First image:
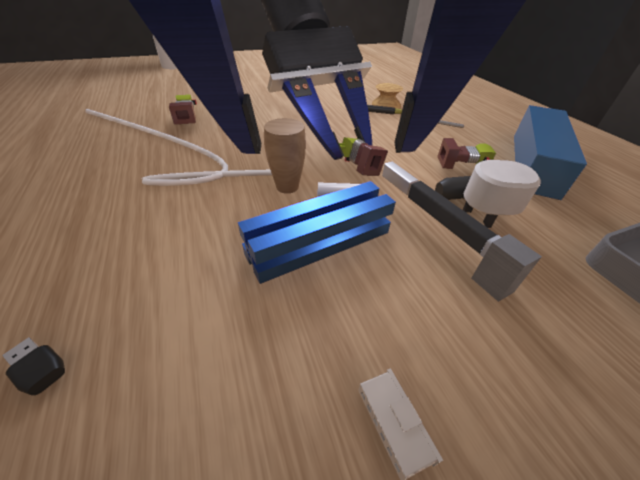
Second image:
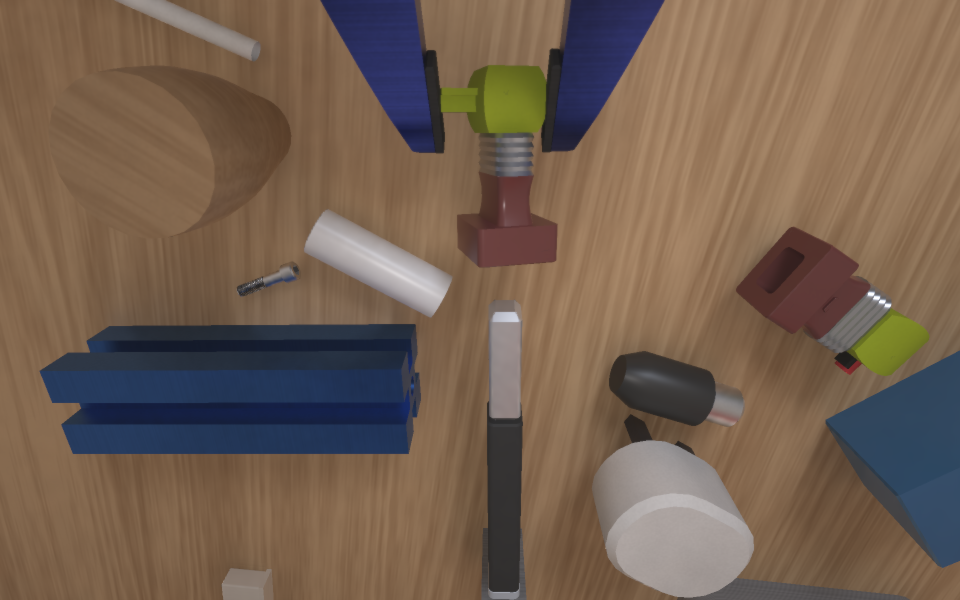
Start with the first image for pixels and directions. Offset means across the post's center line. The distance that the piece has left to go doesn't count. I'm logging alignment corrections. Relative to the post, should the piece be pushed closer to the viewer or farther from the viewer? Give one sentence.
It should be pushed closer to the viewer.
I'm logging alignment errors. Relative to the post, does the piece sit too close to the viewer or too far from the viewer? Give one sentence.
It sits too far from the viewer.
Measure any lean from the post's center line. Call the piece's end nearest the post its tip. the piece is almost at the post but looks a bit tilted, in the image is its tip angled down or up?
its tip is angled up.
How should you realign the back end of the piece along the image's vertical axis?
Tilt it up
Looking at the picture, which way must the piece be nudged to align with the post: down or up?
Up
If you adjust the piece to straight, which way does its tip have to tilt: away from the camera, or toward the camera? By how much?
Away from the camera, 3.1 degrees
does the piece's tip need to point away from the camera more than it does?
yes
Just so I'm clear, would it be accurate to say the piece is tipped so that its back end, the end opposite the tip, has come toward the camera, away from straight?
No
